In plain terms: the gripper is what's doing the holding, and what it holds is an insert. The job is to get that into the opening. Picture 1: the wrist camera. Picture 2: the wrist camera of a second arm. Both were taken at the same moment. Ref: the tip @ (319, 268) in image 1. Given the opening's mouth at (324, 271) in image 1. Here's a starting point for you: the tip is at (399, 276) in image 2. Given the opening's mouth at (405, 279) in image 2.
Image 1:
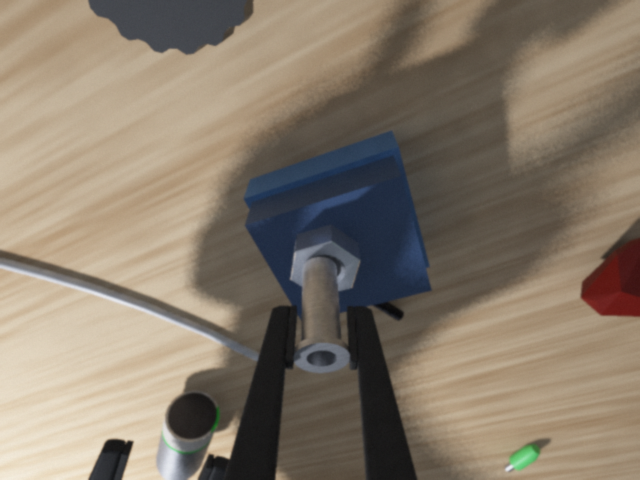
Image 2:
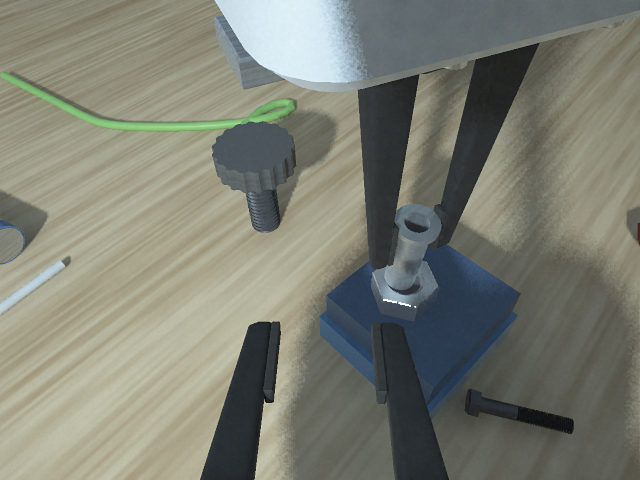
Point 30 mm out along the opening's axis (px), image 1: (324, 342)
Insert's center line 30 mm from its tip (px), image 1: (321, 347)
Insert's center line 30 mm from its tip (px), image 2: (415, 229)
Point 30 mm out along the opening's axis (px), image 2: (414, 226)
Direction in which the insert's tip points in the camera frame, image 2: [-0.04, 0.59, 0.81]
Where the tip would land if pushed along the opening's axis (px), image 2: (399, 277)
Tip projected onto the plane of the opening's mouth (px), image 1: (319, 267)
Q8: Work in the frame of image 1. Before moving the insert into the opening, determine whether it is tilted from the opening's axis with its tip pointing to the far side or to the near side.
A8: Near side
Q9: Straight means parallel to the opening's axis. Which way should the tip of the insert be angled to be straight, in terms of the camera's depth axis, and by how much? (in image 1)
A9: Away from the camera, 6°
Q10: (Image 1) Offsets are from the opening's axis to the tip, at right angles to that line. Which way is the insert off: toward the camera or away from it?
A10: Toward the camera, 1.6 mm.
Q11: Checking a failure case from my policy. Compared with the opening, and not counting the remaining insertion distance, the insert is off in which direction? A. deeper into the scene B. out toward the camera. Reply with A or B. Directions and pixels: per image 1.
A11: B
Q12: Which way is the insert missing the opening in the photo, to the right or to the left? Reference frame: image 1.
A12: It's missing it to the left.
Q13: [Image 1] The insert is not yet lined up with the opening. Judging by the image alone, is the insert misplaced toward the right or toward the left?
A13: Toward the left
